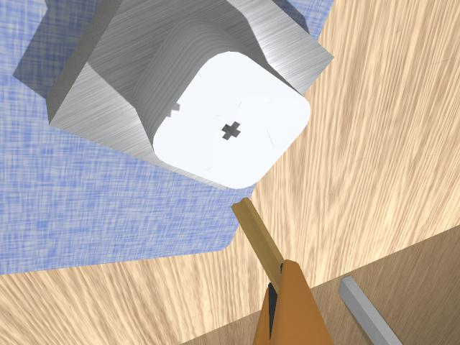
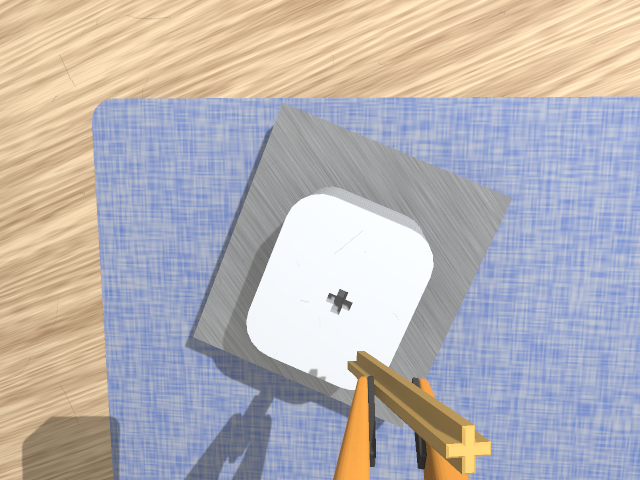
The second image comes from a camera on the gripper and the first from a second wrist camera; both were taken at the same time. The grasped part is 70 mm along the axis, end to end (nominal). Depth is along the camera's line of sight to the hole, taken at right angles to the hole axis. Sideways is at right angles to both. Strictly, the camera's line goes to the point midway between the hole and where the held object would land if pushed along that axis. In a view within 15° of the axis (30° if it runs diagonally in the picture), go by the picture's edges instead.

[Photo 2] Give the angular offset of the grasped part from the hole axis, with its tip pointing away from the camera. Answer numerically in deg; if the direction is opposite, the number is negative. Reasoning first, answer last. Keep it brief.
Tip at (360, 364)
50 mm back along its center line: (424, 415)
If it were straight, that would be at (350, 463)
The difference has a component of 55.1 px toward the camera
At about 4.83 px/mm, that's 55.1 / 4.83 = 11.4 mm
Its back end leans asin(11.4 / 50) = 13° that way, so its tip points away from the camera
Final answer: 13
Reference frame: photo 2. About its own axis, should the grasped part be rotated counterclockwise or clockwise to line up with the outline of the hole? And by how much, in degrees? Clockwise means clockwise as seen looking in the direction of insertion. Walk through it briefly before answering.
Across its tip, its midline runs from (360, 378) to (360, 350)
Matched to the hole, that would run from (355, 377) to (365, 351)
So it's rolled about 22° counterclockwise
Final answer: Clockwise, 22 degrees
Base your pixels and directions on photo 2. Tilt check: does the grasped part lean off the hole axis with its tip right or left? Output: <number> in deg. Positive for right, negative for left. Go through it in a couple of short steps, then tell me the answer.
Tip at (360, 364)
50 mm back along its center line: (424, 415)
If it were straight, that would be at (350, 463)
The difference has a component of 64.6 px right
At about 5.28 px/mm, that's 64.6 / 5.28 = 12.2 mm
Its back end leans asin(12.2 / 50) = 14° that way, so its tip points left
Final answer: -14
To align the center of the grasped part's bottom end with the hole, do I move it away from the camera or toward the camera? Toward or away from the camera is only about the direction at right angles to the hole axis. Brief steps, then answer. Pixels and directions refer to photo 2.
Photo 2: tip at (360, 364), hole at (339, 301)
Photo 1: tip at (240, 202), hole at (231, 130)
Let g be the gap along the axis, d the offset away from photo 2's camera, and s the offset to the right in photo 2
s ≈ 9.7 mm
In photo 2 it looks 15.2 mm out along the axis: 0.28 g + 0.96 d - 0.09 s = 15.2
In photo 1 it looks 22.1 mm out along the axis: 0.66 g - 0.62 d + 0.42 s = 22.1
Solving: g = 33.8 mm, d = 6.9 mm
Final answer: Toward
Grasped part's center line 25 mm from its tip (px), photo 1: (275, 267)
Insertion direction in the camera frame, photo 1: [-0.38, -0.61, 0.69]
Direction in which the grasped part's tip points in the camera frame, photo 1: [-0.44, -0.80, 0.41]
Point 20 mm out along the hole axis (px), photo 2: (334, 319)
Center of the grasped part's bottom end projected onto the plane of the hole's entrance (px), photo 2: (363, 326)
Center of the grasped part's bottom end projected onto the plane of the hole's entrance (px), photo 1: (206, 147)
